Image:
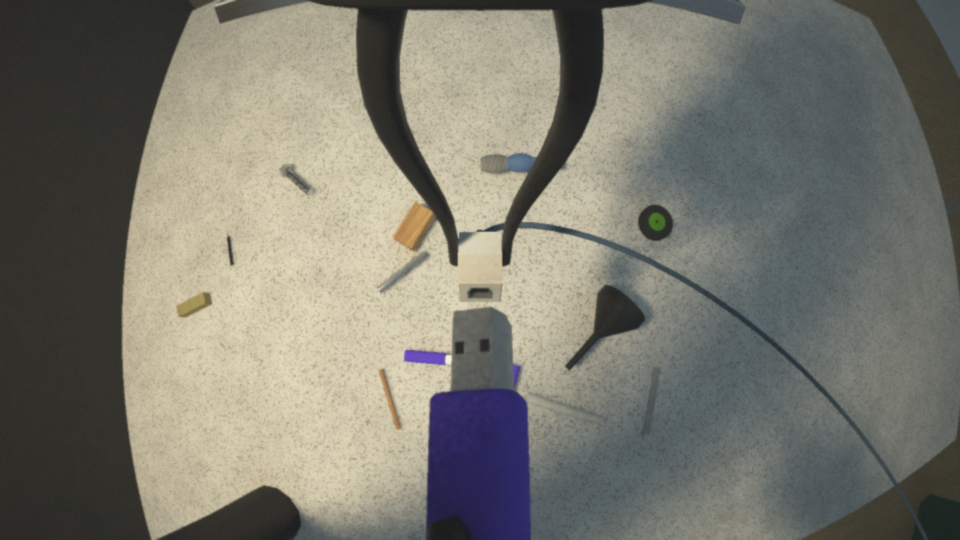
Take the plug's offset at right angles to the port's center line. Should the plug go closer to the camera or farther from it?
Farther

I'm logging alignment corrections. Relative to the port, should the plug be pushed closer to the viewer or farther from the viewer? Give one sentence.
It should be pushed farther from the viewer.

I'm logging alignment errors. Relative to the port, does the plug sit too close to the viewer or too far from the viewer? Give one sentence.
It sits too close to the viewer.

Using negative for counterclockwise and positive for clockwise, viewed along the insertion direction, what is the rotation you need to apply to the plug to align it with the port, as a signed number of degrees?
+16°

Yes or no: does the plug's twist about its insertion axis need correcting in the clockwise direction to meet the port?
Yes

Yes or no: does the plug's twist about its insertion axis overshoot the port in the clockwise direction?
No
